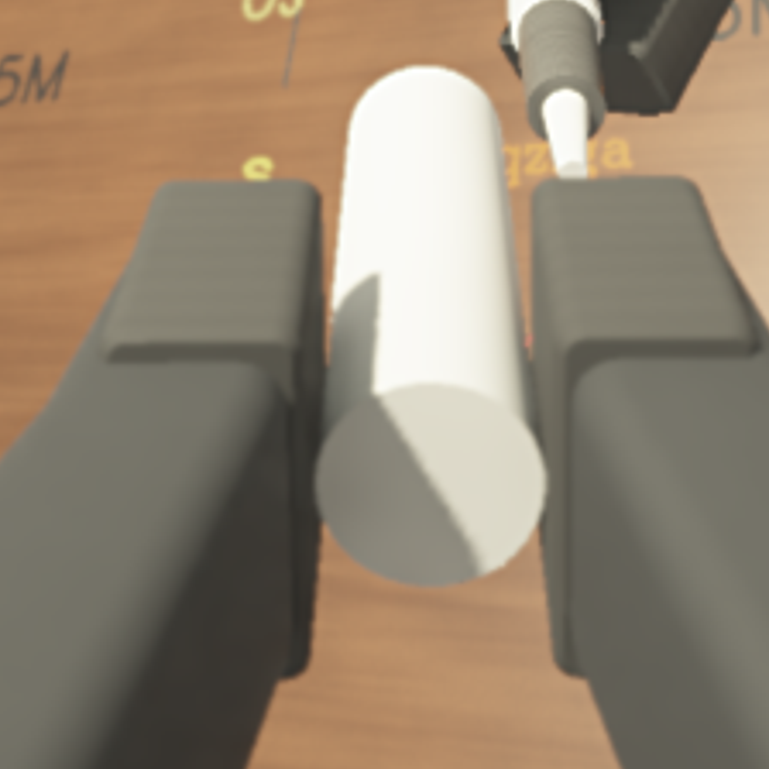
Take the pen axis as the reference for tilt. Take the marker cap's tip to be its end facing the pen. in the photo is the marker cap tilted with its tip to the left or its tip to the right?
left
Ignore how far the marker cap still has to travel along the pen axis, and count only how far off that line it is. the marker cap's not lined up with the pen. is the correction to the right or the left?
to the right
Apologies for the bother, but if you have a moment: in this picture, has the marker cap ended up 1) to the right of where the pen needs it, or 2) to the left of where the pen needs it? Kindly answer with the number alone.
2
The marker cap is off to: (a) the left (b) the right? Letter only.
a
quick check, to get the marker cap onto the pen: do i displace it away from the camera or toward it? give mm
away from the camera, 4 mm
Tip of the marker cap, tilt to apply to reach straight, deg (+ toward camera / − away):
6°
